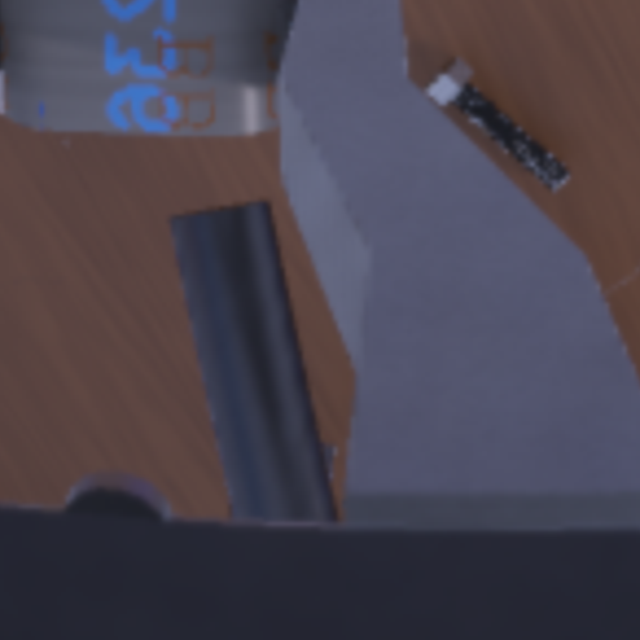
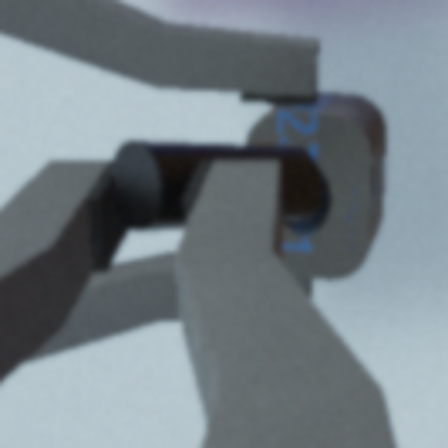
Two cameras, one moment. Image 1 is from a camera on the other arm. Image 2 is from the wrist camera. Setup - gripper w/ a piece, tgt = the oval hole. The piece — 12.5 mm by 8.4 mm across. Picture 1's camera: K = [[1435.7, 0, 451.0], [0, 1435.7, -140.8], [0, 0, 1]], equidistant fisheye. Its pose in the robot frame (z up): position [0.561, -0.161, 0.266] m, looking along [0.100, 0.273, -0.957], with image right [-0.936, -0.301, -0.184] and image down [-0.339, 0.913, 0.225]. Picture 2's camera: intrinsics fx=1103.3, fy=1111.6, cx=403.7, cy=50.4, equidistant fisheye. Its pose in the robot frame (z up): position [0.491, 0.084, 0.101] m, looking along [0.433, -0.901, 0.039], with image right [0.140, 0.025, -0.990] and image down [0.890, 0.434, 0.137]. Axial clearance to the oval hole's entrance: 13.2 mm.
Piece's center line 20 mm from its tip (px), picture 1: (254, 378)

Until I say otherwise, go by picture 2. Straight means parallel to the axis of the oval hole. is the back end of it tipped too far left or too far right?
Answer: left

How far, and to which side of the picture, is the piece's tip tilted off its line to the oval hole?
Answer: 16.8° to the right
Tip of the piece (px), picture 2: (299, 182)
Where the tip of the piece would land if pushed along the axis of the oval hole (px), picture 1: (214, 98)
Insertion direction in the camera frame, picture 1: [0.01, -0.99, -0.14]
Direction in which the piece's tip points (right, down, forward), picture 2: [0.39, 0.09, 0.92]
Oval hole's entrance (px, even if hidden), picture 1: (150, 101)

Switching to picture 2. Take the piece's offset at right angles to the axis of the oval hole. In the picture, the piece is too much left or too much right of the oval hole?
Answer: Too much right

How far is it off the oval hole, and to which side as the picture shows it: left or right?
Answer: 2.0 mm to the right
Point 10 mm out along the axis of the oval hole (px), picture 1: (154, 185)
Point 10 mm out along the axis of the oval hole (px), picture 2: (292, 215)

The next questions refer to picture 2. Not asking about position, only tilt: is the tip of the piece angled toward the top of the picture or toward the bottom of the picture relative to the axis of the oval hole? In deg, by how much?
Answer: 13.0° down

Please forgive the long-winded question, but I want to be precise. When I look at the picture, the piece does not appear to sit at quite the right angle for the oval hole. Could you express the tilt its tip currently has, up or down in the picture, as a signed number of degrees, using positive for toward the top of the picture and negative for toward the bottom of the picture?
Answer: -13.0°

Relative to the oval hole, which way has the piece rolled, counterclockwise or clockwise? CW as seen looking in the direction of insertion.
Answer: Counterclockwise

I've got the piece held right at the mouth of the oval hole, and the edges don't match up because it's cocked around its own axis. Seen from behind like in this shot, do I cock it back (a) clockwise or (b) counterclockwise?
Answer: a
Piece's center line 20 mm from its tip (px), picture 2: (237, 184)
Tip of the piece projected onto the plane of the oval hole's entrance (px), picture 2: (314, 163)
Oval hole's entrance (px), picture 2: (303, 199)

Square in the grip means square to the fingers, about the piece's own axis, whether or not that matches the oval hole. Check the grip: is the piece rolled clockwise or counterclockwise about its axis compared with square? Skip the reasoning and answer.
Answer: Counterclockwise

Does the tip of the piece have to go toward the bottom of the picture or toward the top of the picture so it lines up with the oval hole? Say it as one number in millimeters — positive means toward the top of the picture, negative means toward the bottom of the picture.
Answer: -6.8

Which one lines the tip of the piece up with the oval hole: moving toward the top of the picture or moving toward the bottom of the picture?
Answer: Down

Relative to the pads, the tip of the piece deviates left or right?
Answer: Right
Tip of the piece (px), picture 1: (218, 208)

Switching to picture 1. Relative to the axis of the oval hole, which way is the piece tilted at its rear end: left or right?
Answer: Right

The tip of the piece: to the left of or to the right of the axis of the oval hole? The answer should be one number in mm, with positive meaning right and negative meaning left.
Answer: 7.1

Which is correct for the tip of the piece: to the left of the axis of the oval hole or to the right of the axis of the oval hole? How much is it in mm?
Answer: 7.1 mm right
